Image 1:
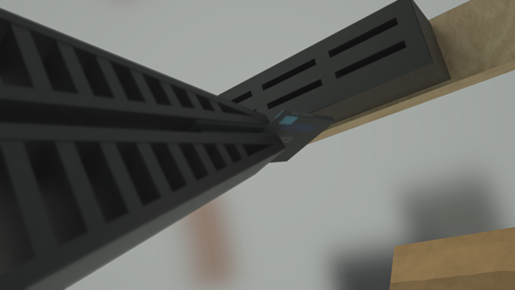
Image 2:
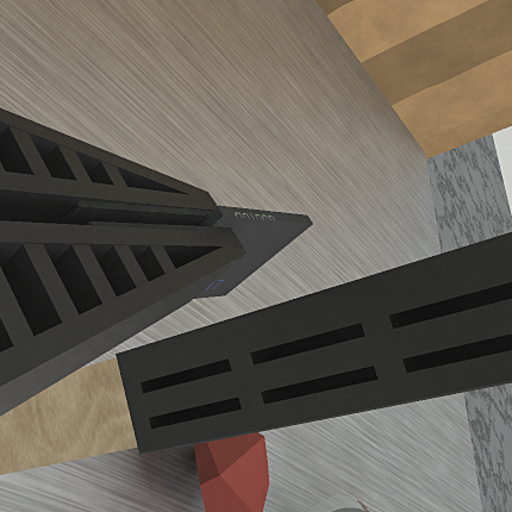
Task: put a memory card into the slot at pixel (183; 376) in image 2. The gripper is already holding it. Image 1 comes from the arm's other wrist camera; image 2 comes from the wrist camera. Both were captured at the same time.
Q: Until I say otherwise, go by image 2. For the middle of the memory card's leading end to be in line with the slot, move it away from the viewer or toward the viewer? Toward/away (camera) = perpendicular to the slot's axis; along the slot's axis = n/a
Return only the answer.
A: away
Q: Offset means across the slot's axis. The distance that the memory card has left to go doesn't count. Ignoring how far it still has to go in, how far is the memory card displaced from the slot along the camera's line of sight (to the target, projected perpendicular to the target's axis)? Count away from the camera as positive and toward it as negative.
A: -25.4 mm
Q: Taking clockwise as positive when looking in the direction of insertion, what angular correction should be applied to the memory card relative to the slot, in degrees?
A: 19°
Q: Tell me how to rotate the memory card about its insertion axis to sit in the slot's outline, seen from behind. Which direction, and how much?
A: Clockwise, 19 degrees
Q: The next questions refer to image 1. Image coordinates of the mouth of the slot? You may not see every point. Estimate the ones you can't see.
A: [368, 60]
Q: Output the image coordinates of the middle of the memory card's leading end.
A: [308, 139]
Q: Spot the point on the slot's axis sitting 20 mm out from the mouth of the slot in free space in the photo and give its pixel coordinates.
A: [345, 47]
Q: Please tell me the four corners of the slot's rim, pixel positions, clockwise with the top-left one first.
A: [334, 72], [404, 39], [406, 47], [336, 79]
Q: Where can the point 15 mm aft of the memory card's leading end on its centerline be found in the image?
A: [287, 139]
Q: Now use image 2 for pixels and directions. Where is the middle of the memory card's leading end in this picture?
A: [265, 256]
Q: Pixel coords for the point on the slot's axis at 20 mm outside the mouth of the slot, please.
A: [123, 392]
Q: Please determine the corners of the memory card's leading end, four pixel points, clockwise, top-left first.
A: [220, 287], [307, 215], [313, 223], [225, 295]
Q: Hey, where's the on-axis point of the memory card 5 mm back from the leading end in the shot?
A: [252, 257]
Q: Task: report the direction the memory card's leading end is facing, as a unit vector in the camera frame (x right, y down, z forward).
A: [0.56, 0.01, 0.83]
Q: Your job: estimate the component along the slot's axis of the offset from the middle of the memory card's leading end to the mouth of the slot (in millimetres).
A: 2.0 mm
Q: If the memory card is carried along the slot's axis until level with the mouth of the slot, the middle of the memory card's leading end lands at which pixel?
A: [270, 256]
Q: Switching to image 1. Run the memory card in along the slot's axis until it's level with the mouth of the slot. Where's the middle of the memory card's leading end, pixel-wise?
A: [311, 139]
